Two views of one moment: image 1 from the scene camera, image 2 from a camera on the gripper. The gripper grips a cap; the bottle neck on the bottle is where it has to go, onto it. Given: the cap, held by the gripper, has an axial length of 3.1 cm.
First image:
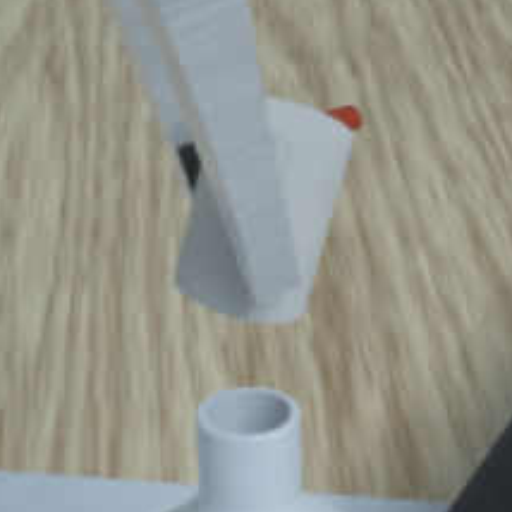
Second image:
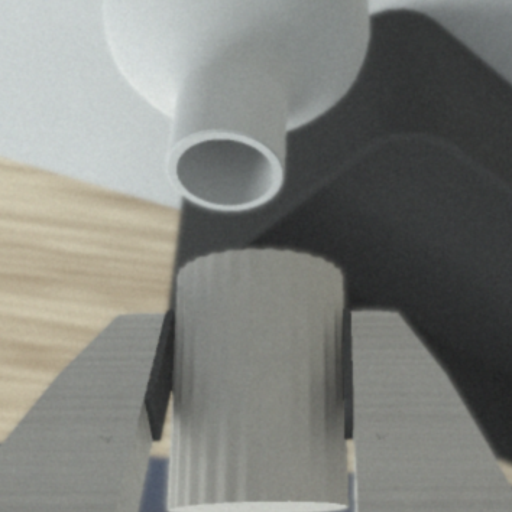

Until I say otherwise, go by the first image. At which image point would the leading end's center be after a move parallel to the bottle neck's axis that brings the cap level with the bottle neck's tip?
(241, 394)
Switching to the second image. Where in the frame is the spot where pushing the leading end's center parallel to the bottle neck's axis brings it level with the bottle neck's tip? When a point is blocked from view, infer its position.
(265, 176)
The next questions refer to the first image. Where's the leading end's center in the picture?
(239, 294)
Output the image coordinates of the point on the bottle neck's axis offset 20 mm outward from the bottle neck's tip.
(245, 307)
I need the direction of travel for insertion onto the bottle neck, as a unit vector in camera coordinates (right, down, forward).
[0.01, 0.84, 0.54]
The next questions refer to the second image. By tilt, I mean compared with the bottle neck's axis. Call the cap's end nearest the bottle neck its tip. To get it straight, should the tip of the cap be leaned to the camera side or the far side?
Lean it 16° to the far side.
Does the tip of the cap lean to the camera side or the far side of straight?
It leans to the camera side, by 16°.
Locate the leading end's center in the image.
(260, 278)
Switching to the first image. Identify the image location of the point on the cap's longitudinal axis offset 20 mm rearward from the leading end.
(268, 182)
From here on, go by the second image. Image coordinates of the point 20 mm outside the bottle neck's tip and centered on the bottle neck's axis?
(215, 279)
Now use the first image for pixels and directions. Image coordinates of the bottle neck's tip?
(248, 411)
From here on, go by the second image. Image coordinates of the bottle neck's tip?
(225, 173)
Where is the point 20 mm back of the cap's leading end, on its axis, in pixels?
(259, 422)
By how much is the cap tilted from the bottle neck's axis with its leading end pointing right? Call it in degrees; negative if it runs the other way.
-3
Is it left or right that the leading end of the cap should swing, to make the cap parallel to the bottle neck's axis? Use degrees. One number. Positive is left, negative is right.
-3
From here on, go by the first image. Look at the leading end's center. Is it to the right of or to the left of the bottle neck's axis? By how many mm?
1.0 mm left
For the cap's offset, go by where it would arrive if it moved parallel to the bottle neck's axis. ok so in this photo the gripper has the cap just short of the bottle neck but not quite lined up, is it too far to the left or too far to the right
too far to the left
